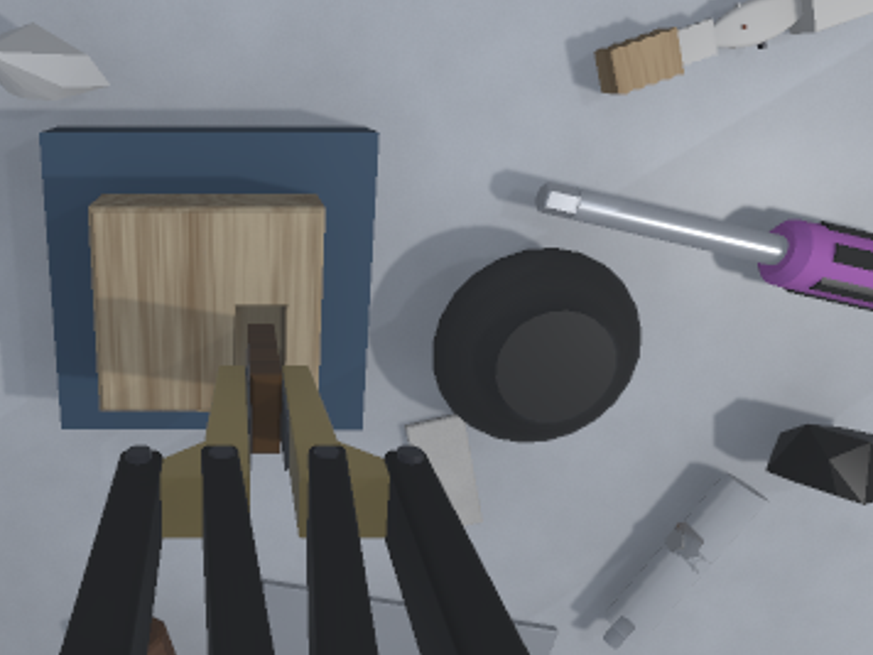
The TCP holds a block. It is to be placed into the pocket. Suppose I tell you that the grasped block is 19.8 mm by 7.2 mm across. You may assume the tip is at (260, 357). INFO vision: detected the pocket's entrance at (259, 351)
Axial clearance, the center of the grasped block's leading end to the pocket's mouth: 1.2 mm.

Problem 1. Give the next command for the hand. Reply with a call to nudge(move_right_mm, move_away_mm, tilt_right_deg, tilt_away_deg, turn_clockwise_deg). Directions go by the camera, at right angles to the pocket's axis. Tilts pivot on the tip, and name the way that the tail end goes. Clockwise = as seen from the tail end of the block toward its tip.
nudge(0.1, -1.2, 0, 0, 0)
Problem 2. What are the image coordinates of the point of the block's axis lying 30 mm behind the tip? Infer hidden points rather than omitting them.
(264, 401)
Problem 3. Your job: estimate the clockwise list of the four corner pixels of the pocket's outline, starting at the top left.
(235, 306), (285, 306), (283, 394), (235, 394)
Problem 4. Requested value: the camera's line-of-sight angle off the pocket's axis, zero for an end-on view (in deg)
20.7°
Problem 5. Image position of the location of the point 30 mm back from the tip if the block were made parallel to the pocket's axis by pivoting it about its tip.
(263, 402)
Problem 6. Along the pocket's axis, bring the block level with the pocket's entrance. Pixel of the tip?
(259, 355)
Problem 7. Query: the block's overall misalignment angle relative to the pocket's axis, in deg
0.4°
